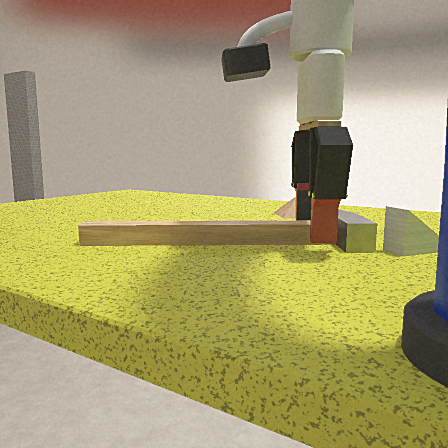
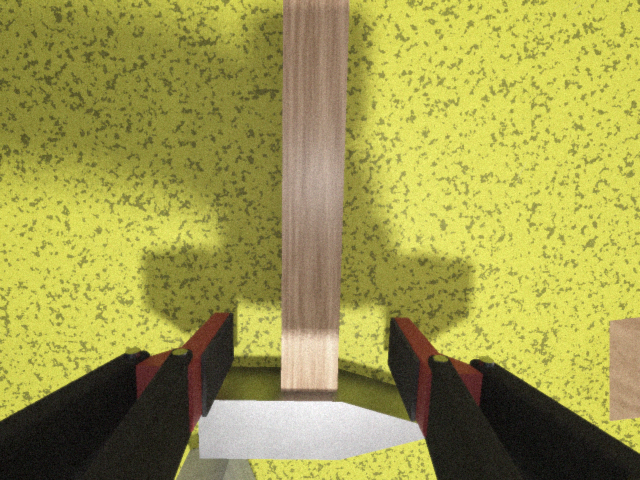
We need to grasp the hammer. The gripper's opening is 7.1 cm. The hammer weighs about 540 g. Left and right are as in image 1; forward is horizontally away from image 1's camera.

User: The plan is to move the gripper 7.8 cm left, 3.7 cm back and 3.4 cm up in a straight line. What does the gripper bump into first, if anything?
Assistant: Nothing
